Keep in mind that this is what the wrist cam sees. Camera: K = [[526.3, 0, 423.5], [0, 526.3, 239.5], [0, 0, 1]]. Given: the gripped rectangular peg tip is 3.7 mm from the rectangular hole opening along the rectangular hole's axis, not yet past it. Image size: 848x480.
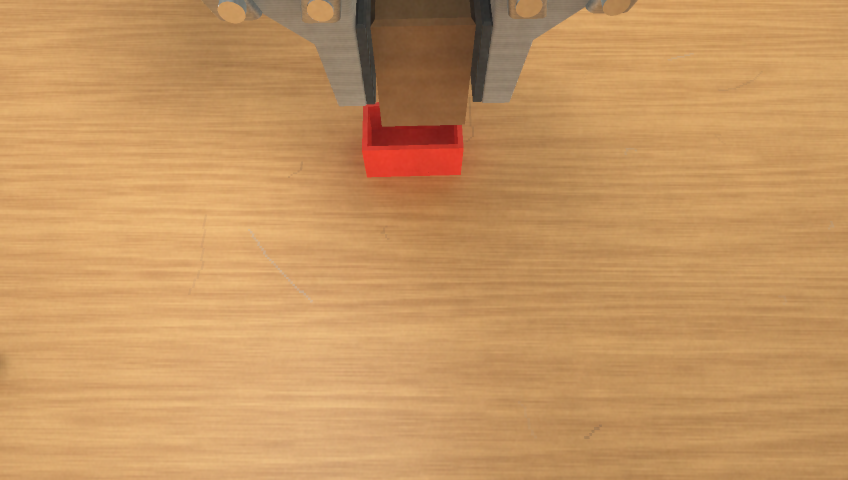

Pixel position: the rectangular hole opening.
(412, 124)

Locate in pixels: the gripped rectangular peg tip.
(422, 111)

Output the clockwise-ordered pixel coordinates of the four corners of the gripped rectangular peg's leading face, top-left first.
(386, 99), (458, 97), (460, 124), (386, 125)

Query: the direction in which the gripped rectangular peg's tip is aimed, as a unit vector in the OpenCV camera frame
[0.00, 0.43, 0.90]

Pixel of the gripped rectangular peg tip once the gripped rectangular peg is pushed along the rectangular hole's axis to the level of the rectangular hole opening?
(422, 120)

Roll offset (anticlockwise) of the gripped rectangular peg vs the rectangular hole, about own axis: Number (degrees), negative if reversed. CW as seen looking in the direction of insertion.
0

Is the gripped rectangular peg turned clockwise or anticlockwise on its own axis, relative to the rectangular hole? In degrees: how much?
0°

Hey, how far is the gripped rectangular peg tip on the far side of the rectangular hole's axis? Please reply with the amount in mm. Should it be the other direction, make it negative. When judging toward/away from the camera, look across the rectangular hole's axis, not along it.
1.4

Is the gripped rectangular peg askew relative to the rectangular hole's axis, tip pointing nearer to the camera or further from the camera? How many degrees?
0°
